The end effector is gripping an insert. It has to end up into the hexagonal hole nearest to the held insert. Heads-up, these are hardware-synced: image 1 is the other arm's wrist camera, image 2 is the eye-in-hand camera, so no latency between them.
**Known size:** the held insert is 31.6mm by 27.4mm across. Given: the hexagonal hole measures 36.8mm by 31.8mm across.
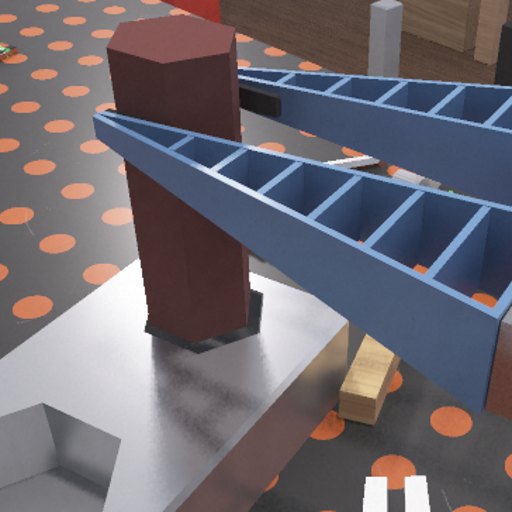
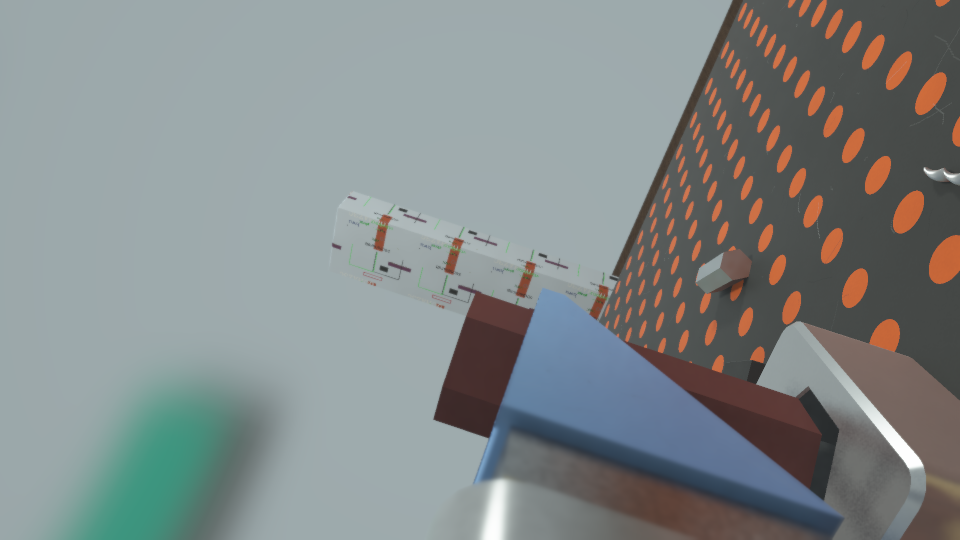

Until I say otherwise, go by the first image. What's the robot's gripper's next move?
It's lined up and straight, so push it straight in.
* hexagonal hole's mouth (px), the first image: [205, 311]
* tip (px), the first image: [201, 308]
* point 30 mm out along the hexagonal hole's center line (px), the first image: [196, 225]
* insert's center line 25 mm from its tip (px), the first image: [194, 237]
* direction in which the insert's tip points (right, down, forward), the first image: [-0.06, 0.77, 0.64]
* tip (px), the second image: [782, 464]
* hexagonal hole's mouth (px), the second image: [790, 465]
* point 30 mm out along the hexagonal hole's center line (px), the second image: [665, 424]
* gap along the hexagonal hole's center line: 1.3 mm
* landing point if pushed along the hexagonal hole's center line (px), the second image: [787, 465]
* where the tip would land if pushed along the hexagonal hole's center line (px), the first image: [202, 312]

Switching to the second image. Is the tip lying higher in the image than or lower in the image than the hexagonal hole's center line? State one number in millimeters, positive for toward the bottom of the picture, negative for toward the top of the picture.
+0.2
